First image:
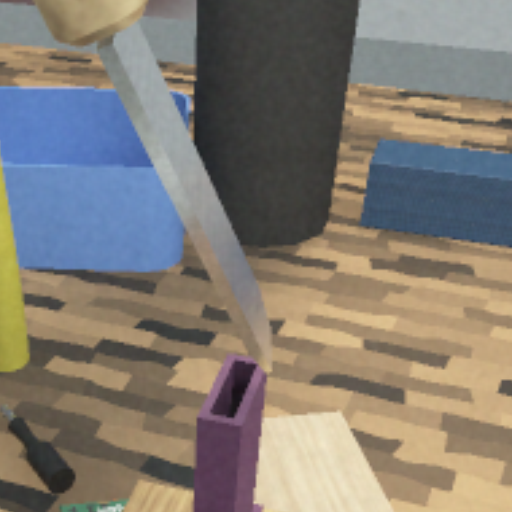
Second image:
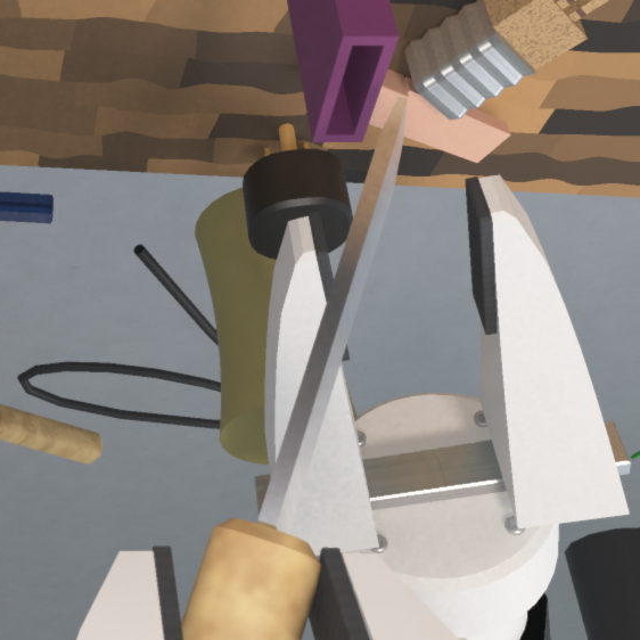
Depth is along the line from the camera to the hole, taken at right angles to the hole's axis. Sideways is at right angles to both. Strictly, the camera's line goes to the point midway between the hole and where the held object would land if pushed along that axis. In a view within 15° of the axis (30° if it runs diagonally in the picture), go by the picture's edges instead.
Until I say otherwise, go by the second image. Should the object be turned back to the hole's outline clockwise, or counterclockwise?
clockwise
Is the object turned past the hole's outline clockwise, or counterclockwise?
counterclockwise
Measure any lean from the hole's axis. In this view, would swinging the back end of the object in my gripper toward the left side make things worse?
Yes
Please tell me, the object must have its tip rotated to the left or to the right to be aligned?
To the left.
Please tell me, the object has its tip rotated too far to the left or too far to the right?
Too far to the right.
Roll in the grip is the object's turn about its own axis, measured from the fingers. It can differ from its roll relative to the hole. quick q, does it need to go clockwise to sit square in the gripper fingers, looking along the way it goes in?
yes
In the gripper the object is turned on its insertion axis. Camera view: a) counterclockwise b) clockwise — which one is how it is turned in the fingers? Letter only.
a
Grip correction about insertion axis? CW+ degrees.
+16°
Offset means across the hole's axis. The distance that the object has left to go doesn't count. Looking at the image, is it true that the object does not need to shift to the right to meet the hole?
Yes
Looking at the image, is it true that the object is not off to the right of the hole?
No
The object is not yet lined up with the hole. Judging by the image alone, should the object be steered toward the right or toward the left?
Toward the left
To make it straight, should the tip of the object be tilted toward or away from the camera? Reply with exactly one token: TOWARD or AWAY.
AWAY
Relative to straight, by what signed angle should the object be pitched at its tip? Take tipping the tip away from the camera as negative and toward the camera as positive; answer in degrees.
-7°
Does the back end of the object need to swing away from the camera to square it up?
No
